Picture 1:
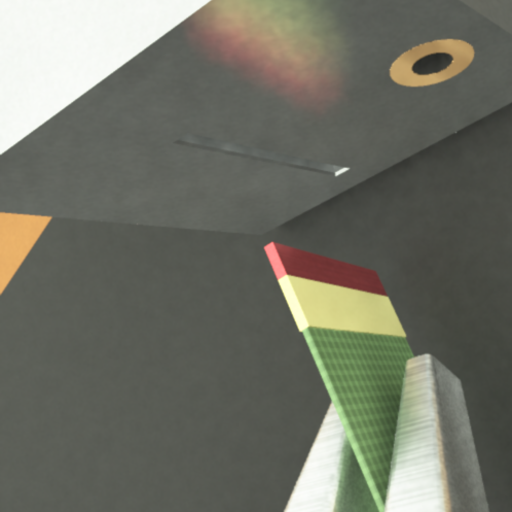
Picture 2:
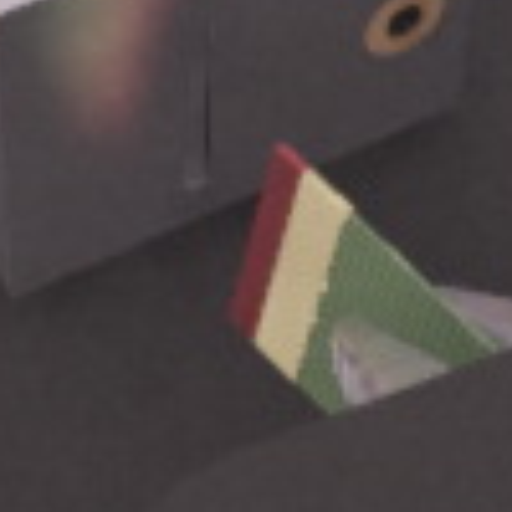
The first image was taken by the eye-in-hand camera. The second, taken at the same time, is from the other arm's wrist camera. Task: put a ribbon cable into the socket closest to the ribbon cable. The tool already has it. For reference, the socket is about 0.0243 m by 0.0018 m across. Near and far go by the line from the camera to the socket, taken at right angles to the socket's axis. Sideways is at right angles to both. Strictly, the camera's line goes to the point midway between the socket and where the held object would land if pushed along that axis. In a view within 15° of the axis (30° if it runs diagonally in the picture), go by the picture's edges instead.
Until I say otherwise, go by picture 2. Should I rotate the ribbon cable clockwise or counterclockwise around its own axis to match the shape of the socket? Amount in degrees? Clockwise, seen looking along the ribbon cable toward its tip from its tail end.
counterclockwise, 12°
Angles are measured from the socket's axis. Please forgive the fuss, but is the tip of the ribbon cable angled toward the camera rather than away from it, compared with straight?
Yes
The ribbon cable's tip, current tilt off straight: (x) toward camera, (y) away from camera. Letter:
x
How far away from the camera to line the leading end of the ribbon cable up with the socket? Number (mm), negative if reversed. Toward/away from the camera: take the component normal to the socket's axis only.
-4.8
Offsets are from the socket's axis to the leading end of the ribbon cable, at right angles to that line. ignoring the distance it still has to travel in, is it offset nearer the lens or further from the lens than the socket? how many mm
further from the lens, 4.8 mm
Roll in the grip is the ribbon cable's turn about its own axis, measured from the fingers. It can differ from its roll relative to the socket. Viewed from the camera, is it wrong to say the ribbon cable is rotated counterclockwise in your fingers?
Yes
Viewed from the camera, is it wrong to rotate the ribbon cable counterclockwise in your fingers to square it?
No
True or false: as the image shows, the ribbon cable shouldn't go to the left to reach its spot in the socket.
True
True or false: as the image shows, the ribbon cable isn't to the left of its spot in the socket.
False
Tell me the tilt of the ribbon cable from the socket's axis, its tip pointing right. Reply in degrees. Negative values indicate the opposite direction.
-9
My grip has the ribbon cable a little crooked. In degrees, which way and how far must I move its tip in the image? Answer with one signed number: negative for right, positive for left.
-9°
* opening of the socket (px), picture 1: x=271, y=157
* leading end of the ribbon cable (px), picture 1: x=326, y=260
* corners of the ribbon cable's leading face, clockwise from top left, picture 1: x=264, y=247, x=272, y=242, x=375, y=270, x=369, y=275
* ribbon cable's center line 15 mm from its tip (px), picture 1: x=377, y=372
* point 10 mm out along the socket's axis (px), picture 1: x=293, y=237
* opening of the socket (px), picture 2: x=199, y=107
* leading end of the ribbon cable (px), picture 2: x=255, y=232
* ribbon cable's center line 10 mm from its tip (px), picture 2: x=322, y=298
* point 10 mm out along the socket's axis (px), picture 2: x=249, y=178
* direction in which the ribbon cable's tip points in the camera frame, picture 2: [-0.64, -0.61, 0.46]
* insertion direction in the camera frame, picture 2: [-0.50, -0.69, 0.53]
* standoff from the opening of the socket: 12.4 mm
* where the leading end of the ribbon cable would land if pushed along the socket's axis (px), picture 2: x=193, y=144
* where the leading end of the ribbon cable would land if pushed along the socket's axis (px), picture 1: x=300, y=166
